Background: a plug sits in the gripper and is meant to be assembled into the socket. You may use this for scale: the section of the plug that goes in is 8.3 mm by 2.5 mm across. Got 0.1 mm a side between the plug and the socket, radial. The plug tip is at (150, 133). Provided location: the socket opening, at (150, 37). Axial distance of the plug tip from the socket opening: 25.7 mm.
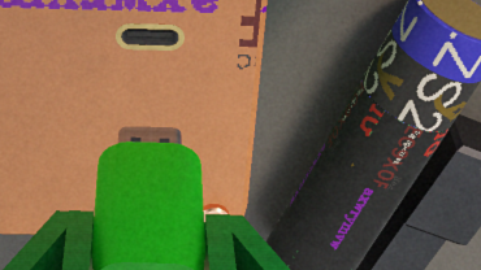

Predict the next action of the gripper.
It's lined up and straight, so push it straight in.
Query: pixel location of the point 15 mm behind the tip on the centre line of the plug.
(149, 202)
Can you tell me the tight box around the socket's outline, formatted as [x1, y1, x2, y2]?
[121, 28, 178, 45]
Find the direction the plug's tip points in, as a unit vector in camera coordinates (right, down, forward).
[0.01, -0.61, 0.79]
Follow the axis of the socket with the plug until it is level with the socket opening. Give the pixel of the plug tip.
(150, 36)
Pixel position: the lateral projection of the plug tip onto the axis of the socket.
(149, 134)
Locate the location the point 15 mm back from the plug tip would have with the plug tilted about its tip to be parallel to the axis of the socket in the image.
(149, 203)
